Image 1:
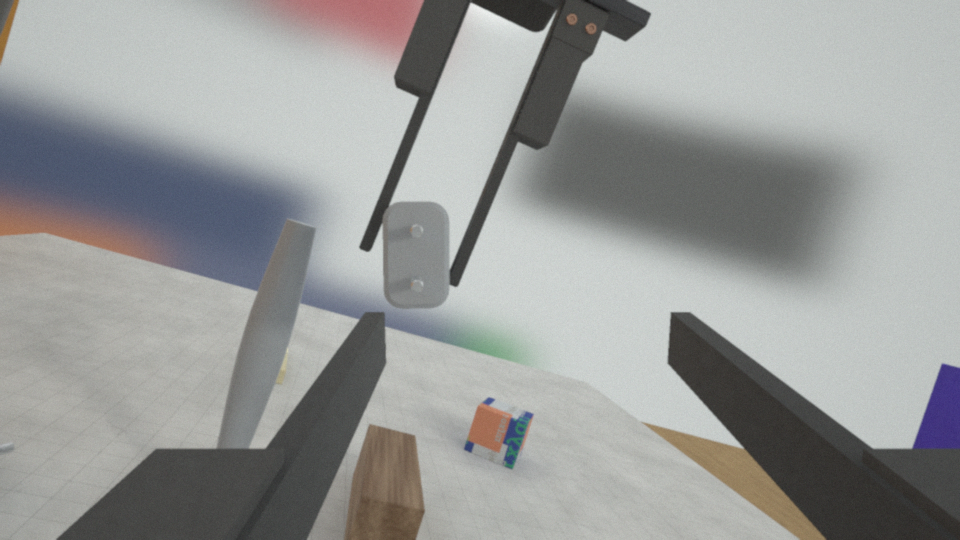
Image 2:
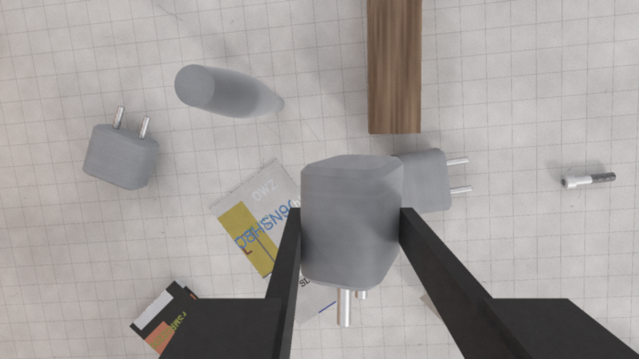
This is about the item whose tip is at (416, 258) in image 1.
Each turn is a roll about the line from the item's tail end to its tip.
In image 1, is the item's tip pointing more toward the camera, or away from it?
Toward

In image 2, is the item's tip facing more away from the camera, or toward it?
Away

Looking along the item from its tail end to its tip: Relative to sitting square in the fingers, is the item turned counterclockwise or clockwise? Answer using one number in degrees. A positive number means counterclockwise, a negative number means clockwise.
-22.4

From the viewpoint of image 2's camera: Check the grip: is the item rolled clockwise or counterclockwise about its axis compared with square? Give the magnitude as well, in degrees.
22.4° clockwise
